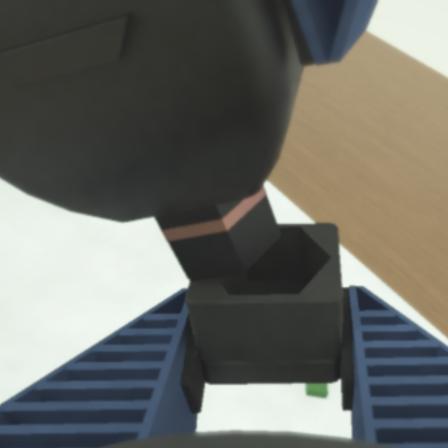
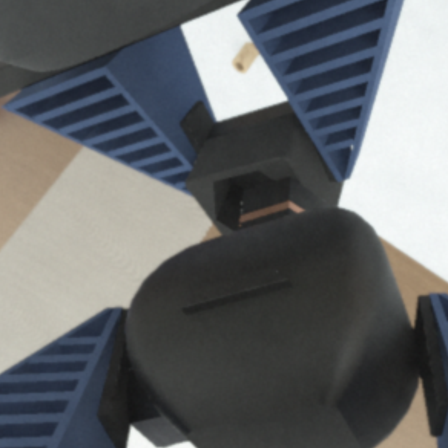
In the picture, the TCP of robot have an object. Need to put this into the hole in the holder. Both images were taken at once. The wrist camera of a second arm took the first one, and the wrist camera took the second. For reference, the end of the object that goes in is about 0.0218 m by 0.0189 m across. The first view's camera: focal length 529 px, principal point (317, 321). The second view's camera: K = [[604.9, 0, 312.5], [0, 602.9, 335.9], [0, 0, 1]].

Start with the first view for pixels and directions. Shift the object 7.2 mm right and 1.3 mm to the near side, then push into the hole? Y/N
No. Tilt the object's tail end 14 degrees right and 3 degrees to the near side, pivoting on its tip. Turn it 5 degrees counterclockwise, as seen from its tail end. Then make that move, and push it straight in.
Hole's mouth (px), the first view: (267, 258)
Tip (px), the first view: (228, 247)
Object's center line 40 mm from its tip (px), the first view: (123, 17)
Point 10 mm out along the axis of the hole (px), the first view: (263, 213)
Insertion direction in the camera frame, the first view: [0.01, 0.72, 0.69]
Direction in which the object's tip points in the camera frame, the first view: [0.25, 0.71, 0.66]
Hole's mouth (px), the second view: (258, 210)
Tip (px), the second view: (282, 213)
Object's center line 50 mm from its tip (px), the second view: (279, 394)
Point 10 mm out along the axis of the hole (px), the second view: (246, 241)
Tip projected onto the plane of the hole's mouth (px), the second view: (285, 205)
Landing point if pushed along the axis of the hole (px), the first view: (229, 258)
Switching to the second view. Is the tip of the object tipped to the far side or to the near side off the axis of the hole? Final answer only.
Far side
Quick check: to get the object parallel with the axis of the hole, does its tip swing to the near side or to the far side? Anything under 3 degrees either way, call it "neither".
Near side
